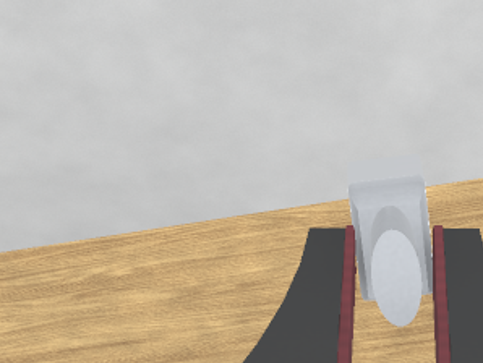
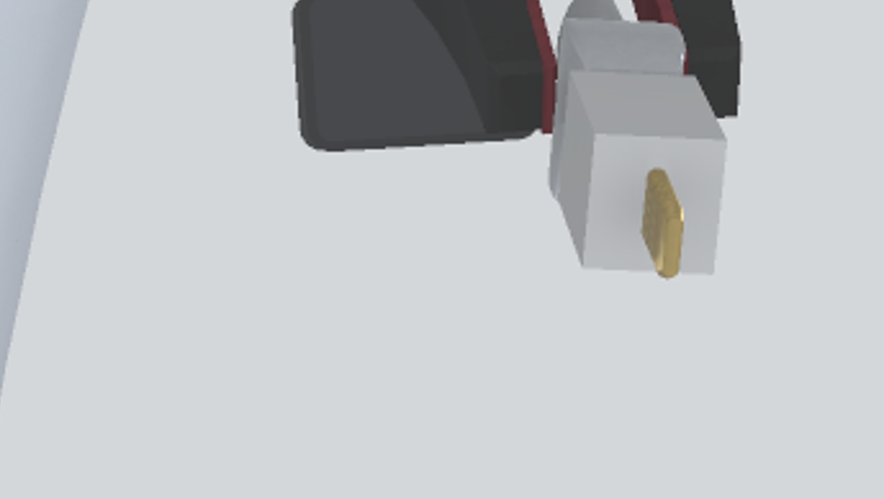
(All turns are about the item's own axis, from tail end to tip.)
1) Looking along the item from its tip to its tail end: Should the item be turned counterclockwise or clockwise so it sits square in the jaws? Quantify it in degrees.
6 degrees counterclockwise
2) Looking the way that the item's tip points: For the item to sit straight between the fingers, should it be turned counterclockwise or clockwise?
clockwise
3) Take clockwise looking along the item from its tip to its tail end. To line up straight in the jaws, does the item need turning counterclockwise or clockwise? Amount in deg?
6 degrees counterclockwise
